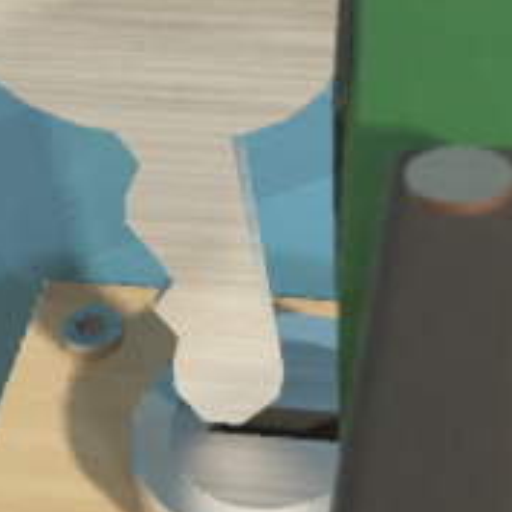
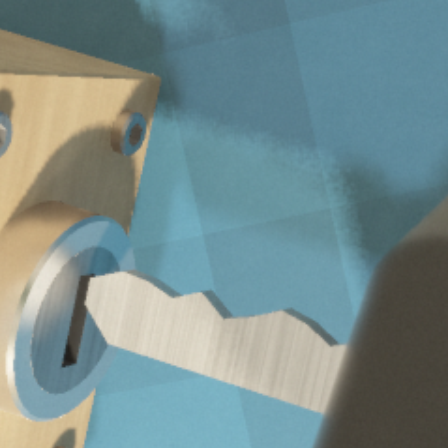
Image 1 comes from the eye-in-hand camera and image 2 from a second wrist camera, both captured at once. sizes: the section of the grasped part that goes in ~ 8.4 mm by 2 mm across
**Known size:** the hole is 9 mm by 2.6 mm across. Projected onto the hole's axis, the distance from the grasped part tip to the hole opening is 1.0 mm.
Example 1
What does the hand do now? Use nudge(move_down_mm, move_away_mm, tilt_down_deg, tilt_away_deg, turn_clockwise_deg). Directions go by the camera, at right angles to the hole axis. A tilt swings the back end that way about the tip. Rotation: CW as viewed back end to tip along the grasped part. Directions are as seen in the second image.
nudge(3.1, 1.1, 0, 0, 0)
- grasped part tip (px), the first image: (225, 410)
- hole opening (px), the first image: (276, 422)
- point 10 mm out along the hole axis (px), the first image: (258, 321)
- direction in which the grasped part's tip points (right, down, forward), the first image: [0.09, 0.81, 0.59]
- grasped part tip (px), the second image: (93, 289)
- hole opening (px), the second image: (77, 320)
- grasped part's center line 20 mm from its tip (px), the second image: (289, 352)
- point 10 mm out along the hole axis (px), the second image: (174, 351)
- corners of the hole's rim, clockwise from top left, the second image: (79, 275), (94, 273), (76, 363), (60, 367)
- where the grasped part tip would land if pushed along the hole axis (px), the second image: (83, 286)
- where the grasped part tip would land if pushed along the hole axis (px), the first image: (227, 421)

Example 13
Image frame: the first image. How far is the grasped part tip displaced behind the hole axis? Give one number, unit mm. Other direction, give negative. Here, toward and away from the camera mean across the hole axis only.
+1.0

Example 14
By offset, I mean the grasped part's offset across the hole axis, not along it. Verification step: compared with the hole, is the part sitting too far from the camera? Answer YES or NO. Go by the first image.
YES

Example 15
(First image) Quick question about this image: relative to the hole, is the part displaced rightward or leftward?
It's displaced leftward.

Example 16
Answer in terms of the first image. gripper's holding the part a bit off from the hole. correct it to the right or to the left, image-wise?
to the right
